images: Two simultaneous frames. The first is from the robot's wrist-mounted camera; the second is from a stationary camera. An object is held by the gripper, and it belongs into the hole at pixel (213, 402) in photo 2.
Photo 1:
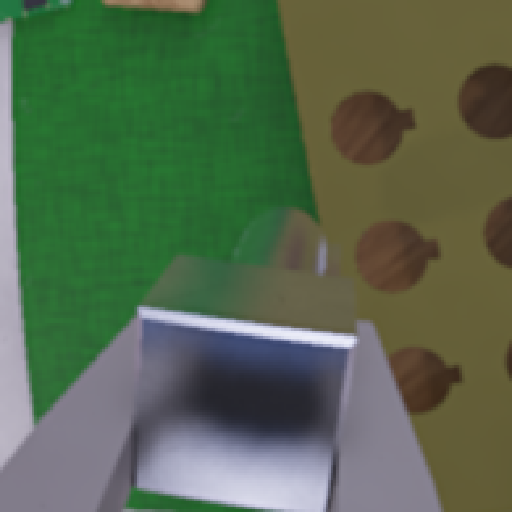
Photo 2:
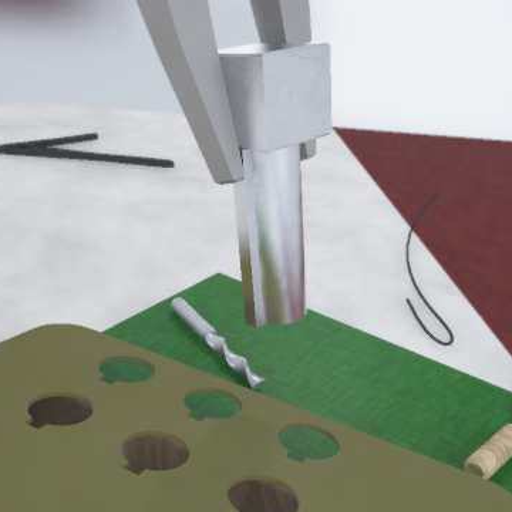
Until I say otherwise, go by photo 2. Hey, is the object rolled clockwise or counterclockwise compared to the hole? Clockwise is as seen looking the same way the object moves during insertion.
clockwise
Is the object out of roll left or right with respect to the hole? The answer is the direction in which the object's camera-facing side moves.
left
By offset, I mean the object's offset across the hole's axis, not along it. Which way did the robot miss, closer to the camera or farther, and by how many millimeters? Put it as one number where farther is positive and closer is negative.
+17.5 mm
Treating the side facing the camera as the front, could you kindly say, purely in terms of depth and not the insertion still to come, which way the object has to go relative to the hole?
Toward the front
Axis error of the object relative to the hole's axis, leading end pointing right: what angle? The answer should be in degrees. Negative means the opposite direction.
13
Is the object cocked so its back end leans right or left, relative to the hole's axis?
left
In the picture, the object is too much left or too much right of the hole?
Too much right
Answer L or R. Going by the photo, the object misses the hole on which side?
R
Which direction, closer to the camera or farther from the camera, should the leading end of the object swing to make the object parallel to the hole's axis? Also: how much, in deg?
closer, 4°
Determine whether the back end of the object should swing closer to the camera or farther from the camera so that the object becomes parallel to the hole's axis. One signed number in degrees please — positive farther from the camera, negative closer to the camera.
4
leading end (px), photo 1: (284, 248)
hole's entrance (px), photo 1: (391, 257)
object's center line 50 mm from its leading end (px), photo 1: (266, 313)
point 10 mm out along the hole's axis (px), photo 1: (387, 261)
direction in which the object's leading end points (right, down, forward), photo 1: [0.02, -0.15, 0.99]
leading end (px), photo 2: (277, 312)
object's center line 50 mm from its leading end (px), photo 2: (270, 188)
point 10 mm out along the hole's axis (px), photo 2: (216, 380)
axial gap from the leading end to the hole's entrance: 36.0 mm
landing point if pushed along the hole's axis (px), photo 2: (262, 390)
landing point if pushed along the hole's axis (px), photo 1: (313, 234)
